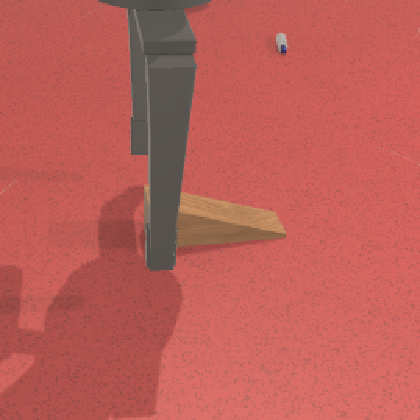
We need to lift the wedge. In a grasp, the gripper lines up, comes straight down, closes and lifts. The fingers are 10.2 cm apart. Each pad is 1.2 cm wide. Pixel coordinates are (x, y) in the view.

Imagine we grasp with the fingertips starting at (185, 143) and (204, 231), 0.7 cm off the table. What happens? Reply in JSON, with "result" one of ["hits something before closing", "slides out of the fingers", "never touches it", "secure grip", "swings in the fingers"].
{"result": "hits something before closing"}
